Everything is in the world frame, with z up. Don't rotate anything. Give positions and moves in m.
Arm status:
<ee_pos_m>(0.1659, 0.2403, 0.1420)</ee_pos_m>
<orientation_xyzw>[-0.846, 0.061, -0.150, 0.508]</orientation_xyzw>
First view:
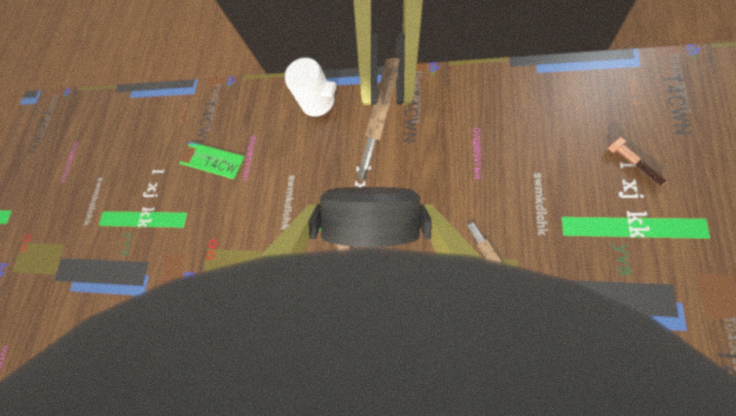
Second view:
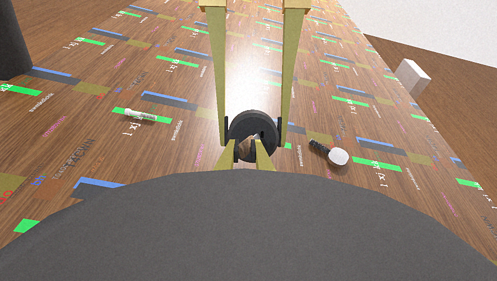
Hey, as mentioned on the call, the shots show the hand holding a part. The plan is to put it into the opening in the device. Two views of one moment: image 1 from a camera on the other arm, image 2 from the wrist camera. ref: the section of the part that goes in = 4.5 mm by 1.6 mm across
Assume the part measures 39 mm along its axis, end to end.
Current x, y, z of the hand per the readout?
(0.1659, 0.2403, 0.1420)
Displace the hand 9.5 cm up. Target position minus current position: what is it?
(0.0000, 0.0000, 0.0950)
